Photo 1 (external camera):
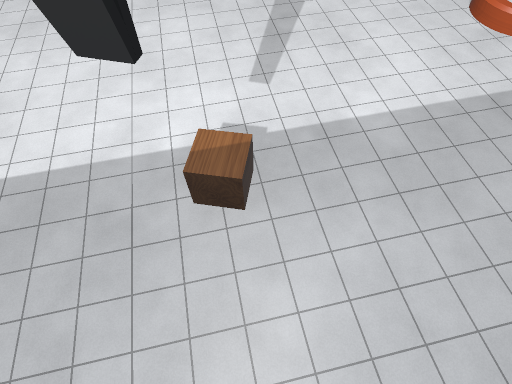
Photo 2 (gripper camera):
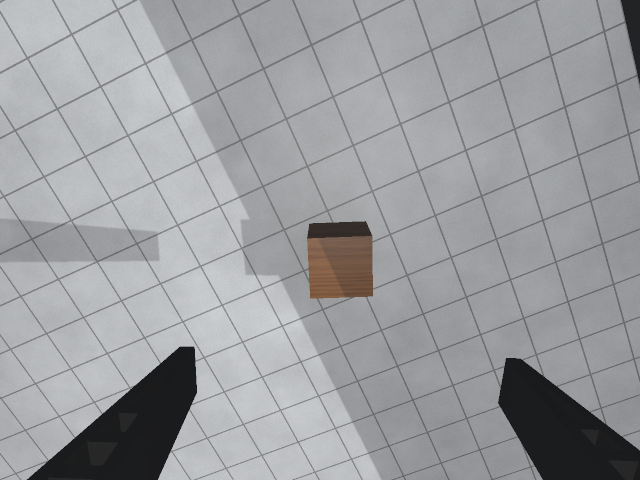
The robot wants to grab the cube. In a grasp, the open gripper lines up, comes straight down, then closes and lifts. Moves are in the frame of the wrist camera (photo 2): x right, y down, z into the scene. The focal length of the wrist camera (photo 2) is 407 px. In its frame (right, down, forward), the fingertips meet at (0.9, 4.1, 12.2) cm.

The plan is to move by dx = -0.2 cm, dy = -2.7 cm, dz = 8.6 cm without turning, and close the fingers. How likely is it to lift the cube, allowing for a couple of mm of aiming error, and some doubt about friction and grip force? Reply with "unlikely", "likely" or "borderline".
borderline

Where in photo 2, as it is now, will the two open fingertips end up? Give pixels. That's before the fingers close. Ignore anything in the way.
(242, 263) and (422, 269)
